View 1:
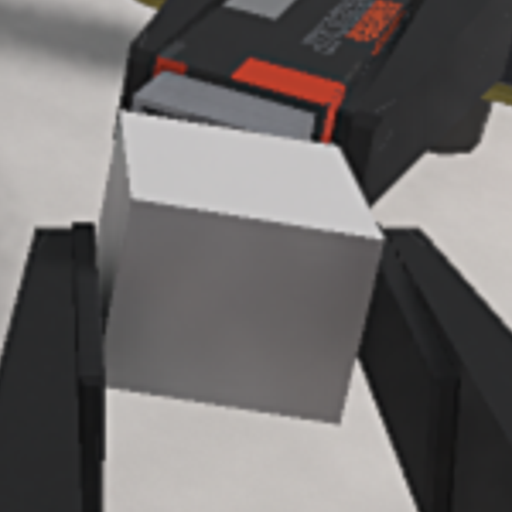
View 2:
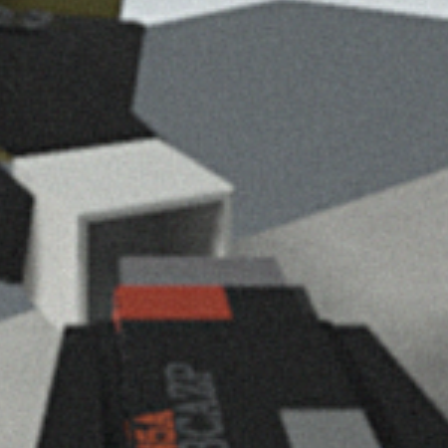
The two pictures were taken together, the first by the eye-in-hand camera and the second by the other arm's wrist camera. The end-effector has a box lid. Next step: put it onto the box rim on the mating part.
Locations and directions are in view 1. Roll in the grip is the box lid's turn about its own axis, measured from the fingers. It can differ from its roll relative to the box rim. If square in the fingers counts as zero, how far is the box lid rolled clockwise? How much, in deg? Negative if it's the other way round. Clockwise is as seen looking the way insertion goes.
10

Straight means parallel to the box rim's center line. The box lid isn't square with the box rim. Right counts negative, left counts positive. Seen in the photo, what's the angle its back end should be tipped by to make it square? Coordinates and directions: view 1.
23°

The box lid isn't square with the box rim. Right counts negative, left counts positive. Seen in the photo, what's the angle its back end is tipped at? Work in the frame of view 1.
-23°

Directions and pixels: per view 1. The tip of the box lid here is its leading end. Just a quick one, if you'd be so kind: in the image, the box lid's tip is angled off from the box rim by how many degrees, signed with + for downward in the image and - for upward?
-3°

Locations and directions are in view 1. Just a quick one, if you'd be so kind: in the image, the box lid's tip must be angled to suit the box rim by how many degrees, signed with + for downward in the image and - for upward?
+3°

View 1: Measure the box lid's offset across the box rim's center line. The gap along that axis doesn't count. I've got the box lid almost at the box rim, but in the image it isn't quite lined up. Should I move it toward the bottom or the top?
bottom
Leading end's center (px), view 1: (211, 210)
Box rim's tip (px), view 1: (200, 178)
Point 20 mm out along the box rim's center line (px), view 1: (132, 254)
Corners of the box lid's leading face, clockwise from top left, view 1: (120, 109), (336, 145), (300, 307), (88, 273)
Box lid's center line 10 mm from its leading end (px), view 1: (223, 259)
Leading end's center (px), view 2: (156, 267)
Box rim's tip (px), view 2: (196, 313)
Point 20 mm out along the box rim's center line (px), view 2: (179, 243)
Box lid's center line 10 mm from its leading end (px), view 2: (118, 236)
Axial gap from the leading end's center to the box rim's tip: 9 mm
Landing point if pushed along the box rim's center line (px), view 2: (162, 301)
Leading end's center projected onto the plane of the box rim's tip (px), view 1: (238, 176)
